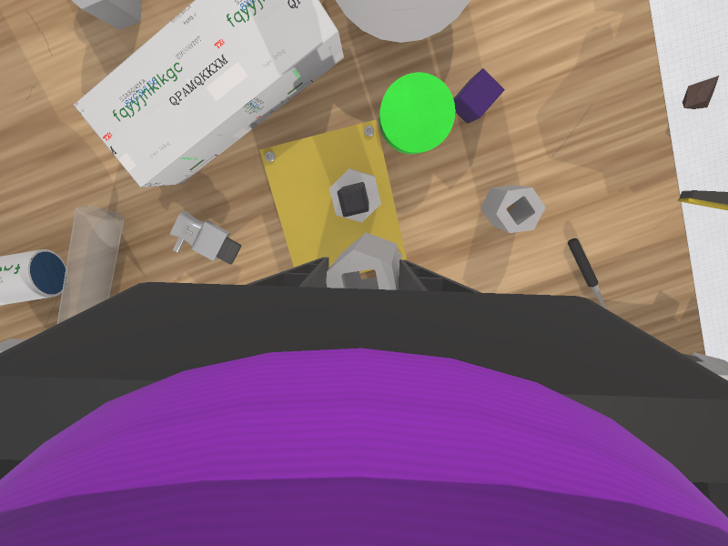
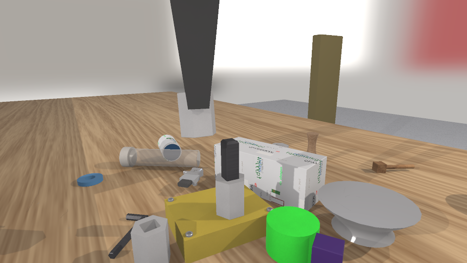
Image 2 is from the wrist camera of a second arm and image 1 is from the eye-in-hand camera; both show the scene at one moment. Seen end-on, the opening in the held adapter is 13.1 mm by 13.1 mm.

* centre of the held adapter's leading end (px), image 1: x=372, y=263
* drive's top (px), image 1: x=353, y=201
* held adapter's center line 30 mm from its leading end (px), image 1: x=362, y=283
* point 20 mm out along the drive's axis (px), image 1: x=351, y=205
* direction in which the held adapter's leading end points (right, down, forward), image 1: [0.14, -0.28, 0.95]
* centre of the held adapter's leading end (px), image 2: x=199, y=135
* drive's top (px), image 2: x=229, y=139
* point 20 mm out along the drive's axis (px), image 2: x=229, y=117
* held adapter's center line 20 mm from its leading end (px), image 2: x=197, y=110
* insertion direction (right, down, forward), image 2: [0.01, 0.97, 0.25]
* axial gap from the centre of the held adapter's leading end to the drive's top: 8.7 mm
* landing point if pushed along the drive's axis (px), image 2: x=199, y=145
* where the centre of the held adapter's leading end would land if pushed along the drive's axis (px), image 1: x=371, y=259
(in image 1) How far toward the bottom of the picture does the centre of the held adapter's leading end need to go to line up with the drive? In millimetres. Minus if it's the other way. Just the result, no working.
-27.6
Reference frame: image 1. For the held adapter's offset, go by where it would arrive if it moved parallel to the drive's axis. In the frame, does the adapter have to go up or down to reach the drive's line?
It has to go up in the frame.
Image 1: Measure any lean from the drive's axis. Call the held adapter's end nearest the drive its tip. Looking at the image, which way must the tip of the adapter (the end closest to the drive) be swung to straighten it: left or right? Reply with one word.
left
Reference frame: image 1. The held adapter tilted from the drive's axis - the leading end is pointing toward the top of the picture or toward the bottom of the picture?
up
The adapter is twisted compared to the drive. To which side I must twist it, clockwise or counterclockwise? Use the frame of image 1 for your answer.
Counterclockwise
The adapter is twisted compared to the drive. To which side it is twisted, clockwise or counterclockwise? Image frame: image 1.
Clockwise
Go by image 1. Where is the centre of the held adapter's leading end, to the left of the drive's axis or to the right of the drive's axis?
right
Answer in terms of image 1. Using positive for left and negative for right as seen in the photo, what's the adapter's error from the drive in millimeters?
-8.9 mm
